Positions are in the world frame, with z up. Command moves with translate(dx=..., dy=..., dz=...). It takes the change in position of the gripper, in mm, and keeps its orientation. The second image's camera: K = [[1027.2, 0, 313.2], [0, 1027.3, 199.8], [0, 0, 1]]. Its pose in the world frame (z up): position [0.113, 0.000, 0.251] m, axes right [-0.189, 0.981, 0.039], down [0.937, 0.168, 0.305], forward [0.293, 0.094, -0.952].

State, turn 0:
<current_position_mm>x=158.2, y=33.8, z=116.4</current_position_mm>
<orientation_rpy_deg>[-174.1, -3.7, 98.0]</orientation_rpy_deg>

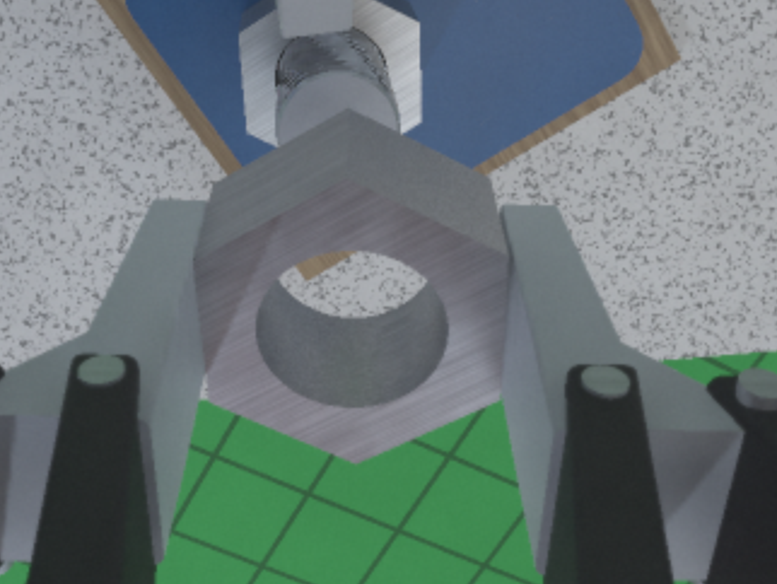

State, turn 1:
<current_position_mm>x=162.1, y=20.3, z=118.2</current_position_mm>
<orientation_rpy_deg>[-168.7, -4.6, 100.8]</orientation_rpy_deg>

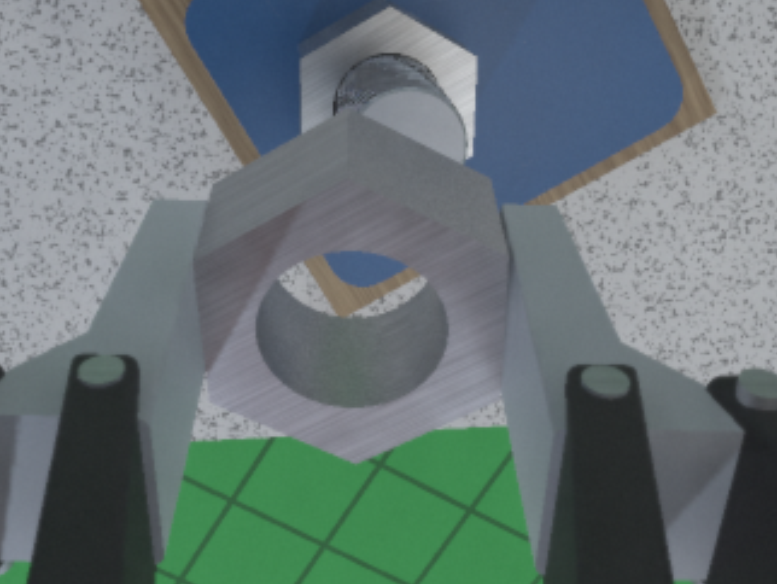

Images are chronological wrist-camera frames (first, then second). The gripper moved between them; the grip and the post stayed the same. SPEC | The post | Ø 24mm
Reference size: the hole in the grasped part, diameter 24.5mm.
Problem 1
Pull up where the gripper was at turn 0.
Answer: x=158.2, y=33.8, z=116.4
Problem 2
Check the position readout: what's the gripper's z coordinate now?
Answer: 118.2 mm
